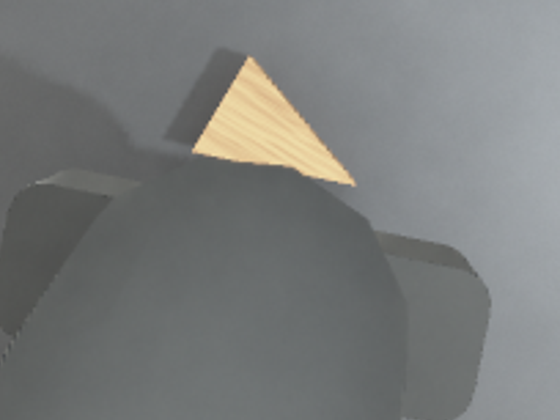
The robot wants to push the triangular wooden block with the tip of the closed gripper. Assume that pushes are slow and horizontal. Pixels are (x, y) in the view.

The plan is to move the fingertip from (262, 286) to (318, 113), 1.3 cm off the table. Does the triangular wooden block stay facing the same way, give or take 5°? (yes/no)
no

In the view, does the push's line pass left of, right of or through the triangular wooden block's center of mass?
Right of it
